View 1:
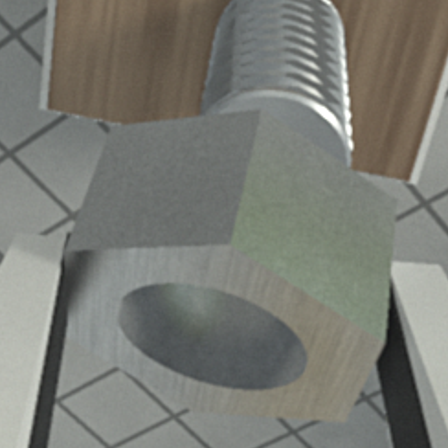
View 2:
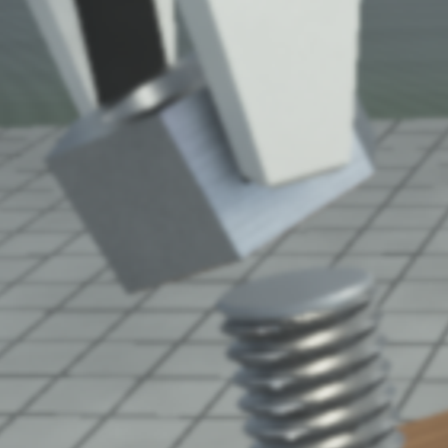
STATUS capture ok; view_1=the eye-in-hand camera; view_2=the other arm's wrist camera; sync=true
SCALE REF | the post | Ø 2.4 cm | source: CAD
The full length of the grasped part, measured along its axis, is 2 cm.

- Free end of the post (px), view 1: (271, 158)
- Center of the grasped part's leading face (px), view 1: (240, 207)
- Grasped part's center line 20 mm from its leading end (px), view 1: (209, 336)
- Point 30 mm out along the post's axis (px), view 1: (261, 302)
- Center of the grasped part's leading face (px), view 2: (256, 214)
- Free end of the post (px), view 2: (294, 286)
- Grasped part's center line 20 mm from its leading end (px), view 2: (182, 80)
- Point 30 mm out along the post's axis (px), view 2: (249, 66)
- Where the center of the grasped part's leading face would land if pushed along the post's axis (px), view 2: (271, 286)
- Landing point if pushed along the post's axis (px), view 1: (244, 164)

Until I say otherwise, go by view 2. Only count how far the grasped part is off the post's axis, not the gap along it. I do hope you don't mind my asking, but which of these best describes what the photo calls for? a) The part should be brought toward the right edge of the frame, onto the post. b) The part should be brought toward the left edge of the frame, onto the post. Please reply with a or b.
a

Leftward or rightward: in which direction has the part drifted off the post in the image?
Leftward

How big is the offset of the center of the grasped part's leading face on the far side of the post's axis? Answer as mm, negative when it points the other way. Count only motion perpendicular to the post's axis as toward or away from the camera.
2.7

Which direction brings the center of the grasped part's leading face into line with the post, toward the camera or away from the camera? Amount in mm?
Toward, 2.7 mm

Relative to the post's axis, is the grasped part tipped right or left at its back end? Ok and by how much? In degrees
Left, 18°

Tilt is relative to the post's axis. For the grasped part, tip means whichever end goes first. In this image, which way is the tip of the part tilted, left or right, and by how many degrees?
Right, 18 degrees

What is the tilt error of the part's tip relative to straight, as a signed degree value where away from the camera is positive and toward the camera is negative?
+3°

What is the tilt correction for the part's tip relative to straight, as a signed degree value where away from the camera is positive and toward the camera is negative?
-3°
